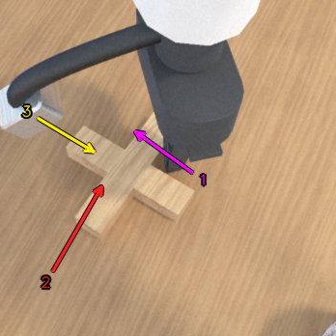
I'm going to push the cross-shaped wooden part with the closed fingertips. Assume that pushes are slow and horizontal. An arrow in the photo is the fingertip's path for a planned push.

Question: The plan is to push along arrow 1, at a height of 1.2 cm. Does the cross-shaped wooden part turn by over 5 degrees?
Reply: Yes.
